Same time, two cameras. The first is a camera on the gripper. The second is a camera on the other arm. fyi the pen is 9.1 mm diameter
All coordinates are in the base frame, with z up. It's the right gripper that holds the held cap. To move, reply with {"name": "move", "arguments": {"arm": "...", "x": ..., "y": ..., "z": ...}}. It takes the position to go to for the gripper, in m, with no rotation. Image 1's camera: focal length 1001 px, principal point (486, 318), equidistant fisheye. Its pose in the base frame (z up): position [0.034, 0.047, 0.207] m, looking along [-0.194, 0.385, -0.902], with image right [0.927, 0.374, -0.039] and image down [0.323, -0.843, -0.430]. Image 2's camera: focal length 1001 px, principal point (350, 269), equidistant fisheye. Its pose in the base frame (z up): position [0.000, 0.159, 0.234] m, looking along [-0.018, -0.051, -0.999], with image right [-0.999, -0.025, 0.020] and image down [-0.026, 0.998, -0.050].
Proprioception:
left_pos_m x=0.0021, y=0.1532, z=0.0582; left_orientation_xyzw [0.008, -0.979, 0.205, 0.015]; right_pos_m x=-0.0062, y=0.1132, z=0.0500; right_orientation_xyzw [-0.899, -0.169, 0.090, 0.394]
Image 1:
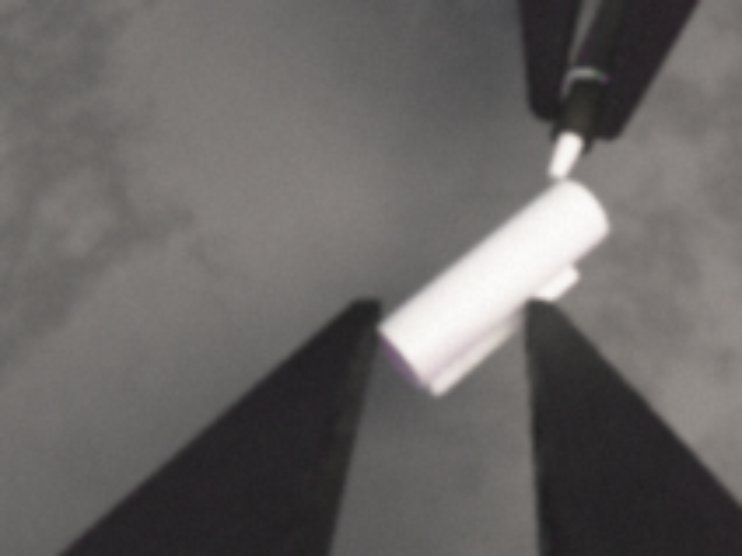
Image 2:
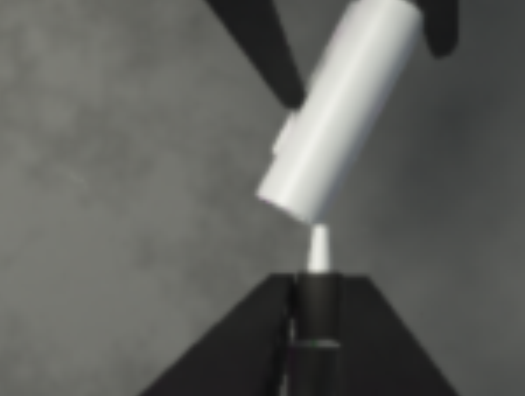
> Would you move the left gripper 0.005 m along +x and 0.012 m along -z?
{"name": "move", "arguments": {"arm": "left", "x": 0.0071, "y": 0.1532, "z": 0.0462}}
